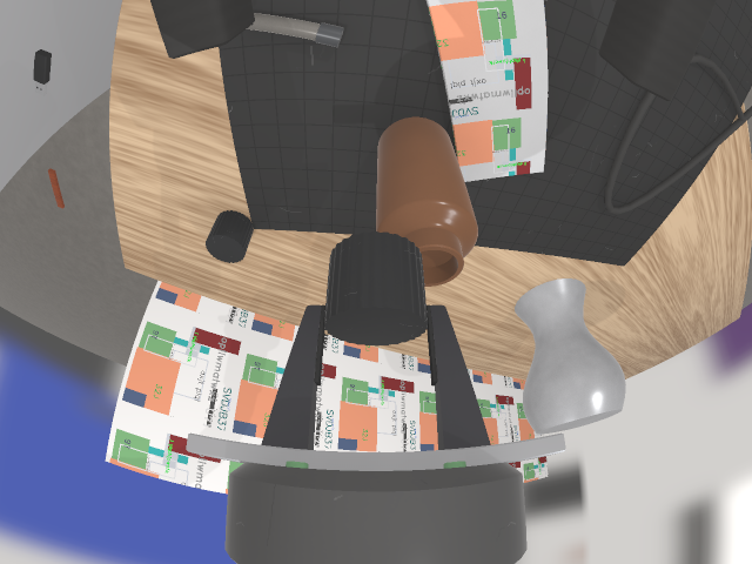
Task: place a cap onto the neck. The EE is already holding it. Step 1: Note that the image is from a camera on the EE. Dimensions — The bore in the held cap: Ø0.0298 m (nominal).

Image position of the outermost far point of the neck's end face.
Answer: (430, 286)
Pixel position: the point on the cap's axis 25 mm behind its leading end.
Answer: (376, 322)
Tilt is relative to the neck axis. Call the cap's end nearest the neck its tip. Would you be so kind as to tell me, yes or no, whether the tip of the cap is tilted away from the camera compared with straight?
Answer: No
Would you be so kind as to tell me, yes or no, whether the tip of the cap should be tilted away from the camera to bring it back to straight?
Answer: Yes
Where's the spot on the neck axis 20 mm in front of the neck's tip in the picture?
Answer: (435, 308)
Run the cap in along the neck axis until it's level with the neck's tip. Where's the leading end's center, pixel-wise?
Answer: (376, 246)
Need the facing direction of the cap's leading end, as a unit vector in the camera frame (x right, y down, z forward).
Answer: [0.00, -0.86, 0.50]
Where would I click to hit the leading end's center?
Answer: (375, 260)
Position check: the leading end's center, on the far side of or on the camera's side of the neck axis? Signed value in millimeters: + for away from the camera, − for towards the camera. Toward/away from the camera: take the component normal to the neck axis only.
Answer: -16
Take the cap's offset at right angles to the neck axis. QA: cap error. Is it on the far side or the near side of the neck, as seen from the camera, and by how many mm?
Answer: Near side, 16 mm
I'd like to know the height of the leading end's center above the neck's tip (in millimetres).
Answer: 7 mm
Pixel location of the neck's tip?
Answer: (431, 268)
